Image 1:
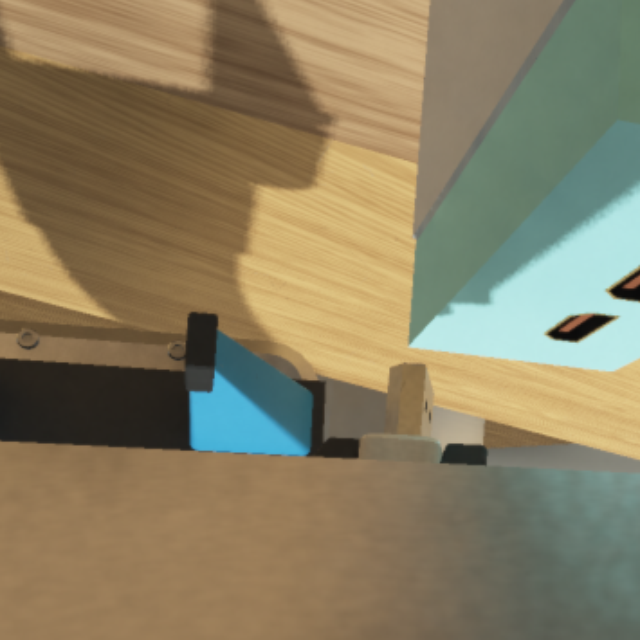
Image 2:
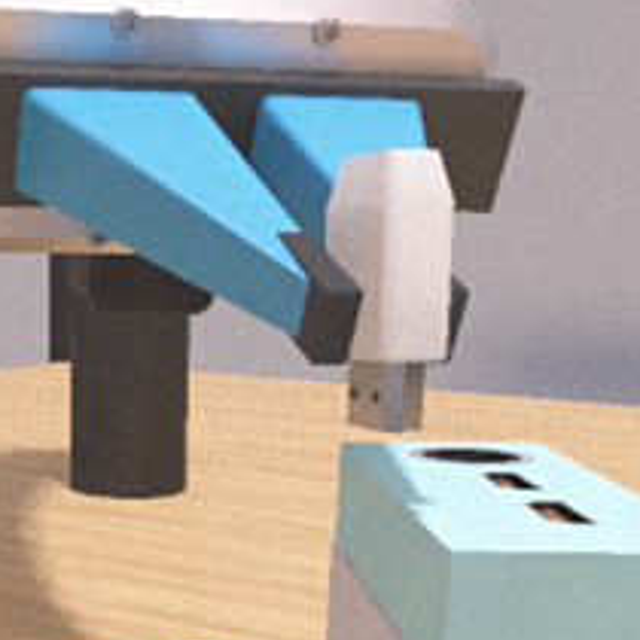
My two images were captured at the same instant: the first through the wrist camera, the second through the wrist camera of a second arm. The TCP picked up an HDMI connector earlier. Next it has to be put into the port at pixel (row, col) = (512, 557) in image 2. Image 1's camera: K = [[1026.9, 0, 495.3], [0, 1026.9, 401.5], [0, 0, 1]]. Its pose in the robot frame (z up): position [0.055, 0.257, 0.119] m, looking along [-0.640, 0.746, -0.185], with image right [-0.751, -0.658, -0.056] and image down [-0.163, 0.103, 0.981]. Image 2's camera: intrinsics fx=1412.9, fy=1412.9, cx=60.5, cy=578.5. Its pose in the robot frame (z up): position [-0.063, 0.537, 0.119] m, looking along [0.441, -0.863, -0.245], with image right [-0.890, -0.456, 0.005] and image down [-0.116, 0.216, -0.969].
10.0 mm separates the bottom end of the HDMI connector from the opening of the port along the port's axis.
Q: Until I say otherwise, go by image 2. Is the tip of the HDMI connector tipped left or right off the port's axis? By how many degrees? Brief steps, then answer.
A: Tip at (379, 428)
30 mm back along its center line: (388, 186)
If it were straight, that would be at (393, 186)
The difference has a component of 6.0 px left
At about 8.26 px/mm, that's 6.0 / 8.26 = 0.7 mm
Its tail end leans asin(0.7 / 30) = 1° that way, so its tip points right
Final answer: right, 1°
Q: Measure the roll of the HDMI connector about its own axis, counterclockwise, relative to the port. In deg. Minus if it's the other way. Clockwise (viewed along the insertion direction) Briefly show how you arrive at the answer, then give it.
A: Across its tip, its midline runs from (363, 429) to (395, 427)
Matched to the port, that would run from (361, 428) to (396, 428)
So it's rolled about 17° counterclockwise
Final answer: 17
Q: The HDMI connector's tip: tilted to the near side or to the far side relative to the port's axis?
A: near side
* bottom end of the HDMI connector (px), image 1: (412, 377)
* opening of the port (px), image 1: (577, 327)
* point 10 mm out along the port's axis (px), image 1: (573, 400)
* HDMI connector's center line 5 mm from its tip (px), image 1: (409, 416)
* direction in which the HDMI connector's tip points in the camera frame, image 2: [0.01, 0.98, 0.21]
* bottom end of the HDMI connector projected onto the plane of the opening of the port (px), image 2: (374, 504)
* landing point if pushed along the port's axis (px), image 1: (418, 298)
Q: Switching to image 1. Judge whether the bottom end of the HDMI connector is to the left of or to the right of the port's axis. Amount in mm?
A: left, 20.8 mm
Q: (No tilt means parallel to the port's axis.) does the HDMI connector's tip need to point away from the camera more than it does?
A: no
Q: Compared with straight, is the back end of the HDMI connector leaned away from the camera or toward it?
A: Toward the camera
